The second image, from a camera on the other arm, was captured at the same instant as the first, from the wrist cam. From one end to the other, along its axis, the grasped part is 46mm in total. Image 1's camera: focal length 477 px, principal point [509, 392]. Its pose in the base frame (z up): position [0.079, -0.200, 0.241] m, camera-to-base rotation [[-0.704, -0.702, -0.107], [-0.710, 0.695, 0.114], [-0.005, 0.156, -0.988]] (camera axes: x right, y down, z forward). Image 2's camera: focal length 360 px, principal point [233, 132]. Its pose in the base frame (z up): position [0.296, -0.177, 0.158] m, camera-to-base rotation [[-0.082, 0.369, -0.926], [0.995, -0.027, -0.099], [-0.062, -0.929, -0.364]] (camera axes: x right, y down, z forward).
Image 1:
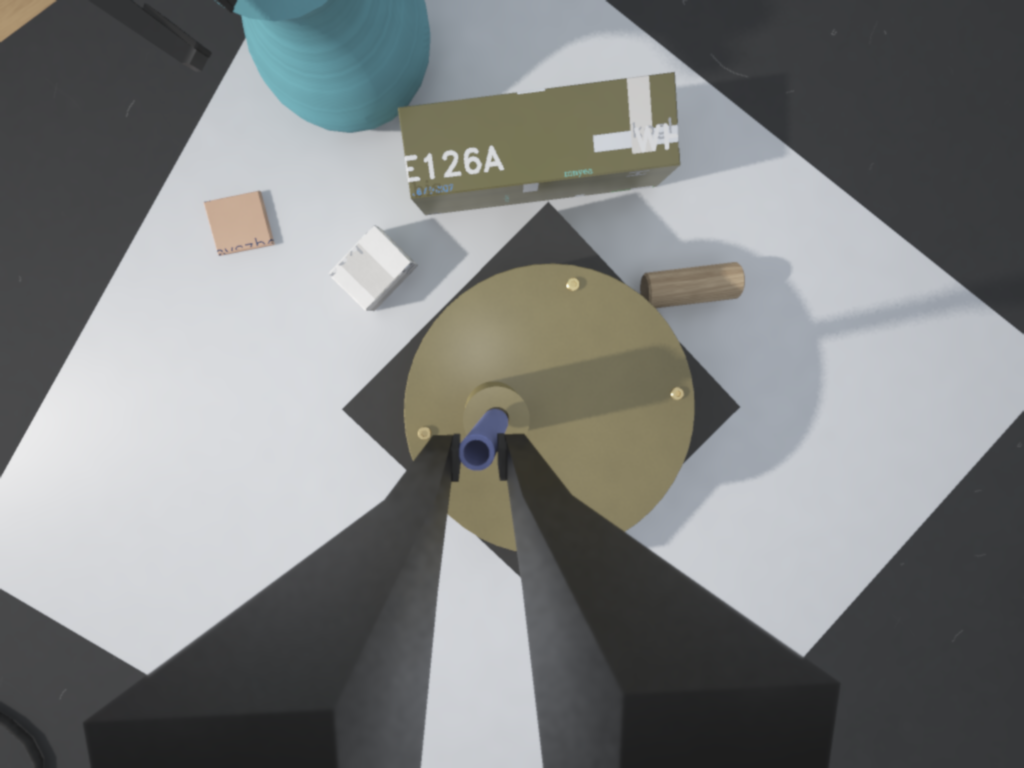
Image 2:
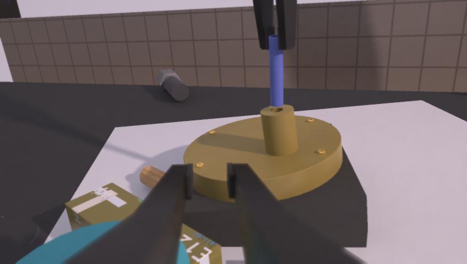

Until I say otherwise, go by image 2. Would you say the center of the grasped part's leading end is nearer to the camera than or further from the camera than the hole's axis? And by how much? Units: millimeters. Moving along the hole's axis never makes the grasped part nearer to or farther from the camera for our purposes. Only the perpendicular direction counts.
0 mm
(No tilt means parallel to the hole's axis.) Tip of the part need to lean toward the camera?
Yes
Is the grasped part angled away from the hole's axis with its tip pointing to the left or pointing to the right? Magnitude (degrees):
6° left
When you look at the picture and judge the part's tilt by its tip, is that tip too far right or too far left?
The tip is too far left.
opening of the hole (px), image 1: [496, 419]
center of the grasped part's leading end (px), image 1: [495, 422]
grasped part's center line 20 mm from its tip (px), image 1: [488, 432]
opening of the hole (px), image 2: [276, 109]
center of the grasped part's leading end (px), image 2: [276, 104]
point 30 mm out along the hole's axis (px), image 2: [271, 67]
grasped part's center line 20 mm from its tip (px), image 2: [276, 76]
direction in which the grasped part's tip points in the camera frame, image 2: [0.07, 0.89, 0.44]
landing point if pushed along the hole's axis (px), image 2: [277, 109]
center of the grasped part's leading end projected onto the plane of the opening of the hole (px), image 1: [494, 420]
